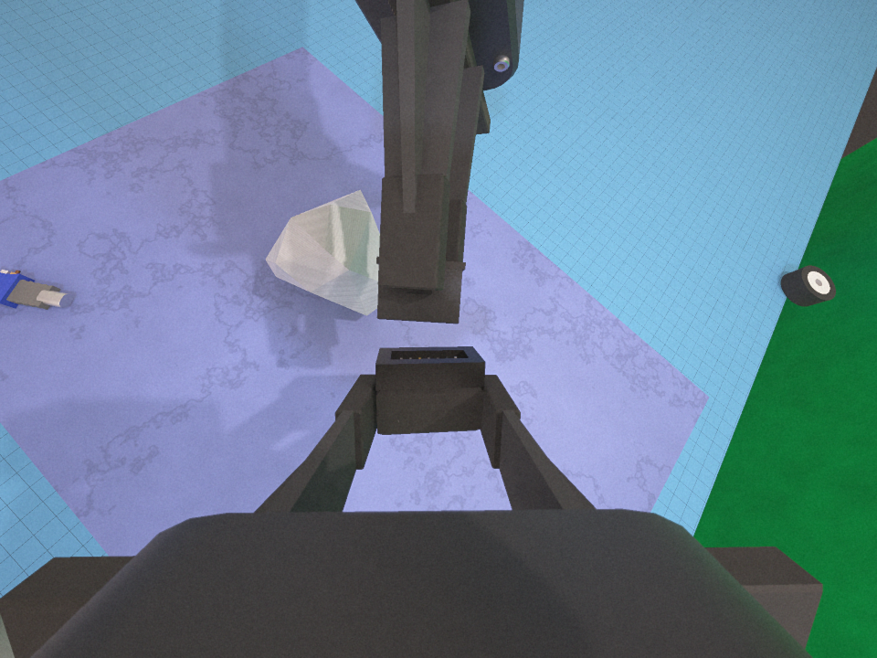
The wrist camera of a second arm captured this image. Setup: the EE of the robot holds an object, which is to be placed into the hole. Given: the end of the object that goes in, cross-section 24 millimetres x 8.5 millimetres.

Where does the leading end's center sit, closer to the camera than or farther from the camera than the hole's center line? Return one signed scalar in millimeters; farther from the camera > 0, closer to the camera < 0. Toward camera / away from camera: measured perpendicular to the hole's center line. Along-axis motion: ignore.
-3
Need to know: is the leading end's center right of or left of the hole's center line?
left
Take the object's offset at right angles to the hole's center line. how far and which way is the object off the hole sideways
3 mm left
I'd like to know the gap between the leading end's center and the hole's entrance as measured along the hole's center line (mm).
12 mm
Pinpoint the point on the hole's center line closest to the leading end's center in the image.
(429, 318)
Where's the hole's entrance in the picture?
(429, 354)
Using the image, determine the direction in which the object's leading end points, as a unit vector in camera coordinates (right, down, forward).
[-0.06, 0.99, 0.12]
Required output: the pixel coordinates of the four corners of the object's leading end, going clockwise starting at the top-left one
(376, 319), (381, 316), (456, 321), (458, 324)
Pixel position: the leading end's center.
(418, 320)
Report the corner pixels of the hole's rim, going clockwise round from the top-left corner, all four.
(391, 351), (463, 349), (469, 357), (390, 359)
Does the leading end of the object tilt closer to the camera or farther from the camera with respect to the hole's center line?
closer
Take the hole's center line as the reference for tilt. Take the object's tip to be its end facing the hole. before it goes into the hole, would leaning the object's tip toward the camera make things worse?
yes
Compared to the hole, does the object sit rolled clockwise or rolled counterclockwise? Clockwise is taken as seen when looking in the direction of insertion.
clockwise
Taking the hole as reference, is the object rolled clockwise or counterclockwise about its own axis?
clockwise
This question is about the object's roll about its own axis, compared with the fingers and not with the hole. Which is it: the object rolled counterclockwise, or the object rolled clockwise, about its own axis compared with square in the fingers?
counterclockwise
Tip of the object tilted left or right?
Left
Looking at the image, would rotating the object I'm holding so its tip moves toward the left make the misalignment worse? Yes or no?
Yes
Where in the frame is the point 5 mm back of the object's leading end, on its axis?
(419, 304)
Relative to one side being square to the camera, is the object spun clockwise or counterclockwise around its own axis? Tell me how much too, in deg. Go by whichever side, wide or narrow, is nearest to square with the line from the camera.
clockwise, 2°
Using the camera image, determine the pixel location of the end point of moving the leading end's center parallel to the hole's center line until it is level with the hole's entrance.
(418, 357)
